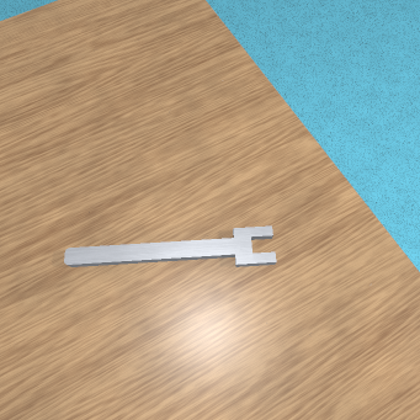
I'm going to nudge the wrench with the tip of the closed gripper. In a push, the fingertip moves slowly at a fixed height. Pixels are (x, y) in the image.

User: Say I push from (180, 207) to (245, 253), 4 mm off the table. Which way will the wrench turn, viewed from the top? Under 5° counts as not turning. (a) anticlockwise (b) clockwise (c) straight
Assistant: b
